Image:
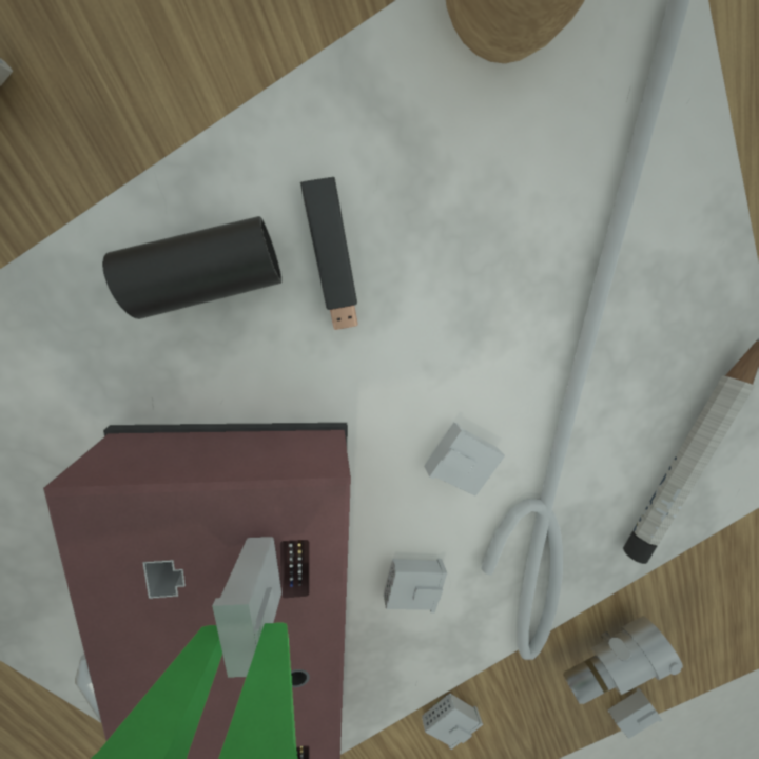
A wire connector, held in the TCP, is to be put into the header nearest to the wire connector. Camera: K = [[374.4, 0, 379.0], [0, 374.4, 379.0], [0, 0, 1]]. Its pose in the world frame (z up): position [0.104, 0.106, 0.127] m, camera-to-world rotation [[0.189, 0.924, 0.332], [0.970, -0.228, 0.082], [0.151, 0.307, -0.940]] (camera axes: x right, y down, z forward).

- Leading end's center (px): (264, 566)
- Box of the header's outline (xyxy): [279, 539, 309, 598]
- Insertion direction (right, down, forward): [-0.15, -0.31, 0.94]
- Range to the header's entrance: 12.7 cm
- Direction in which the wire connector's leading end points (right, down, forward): [-0.02, -0.30, 0.96]
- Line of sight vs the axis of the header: 44°
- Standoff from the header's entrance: 1.4 mm
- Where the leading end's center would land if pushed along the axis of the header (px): (265, 562)
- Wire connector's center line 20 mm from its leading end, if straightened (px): (253, 631)

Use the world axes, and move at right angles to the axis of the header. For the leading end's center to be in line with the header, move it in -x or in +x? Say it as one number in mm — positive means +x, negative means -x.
5.3

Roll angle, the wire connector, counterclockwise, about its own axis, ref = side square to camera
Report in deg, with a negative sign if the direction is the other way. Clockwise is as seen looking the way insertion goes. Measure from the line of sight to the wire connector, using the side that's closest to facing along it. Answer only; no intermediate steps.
23

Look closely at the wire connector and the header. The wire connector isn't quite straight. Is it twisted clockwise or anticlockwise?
anticlockwise

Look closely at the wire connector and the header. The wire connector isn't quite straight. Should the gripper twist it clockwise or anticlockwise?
clockwise

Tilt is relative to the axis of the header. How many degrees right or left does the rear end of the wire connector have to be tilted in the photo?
8° right.

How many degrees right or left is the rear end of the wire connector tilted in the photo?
8° left.

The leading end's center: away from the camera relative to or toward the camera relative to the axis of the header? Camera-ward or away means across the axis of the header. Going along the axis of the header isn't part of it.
Toward

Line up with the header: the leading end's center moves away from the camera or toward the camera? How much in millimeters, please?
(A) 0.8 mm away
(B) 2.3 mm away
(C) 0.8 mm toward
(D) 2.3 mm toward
B

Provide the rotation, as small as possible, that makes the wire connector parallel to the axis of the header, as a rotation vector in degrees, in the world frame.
[-7, 2, 0]

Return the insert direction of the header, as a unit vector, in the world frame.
[0.00, 0.00, -1.00]
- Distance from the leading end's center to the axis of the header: 9.0 mm
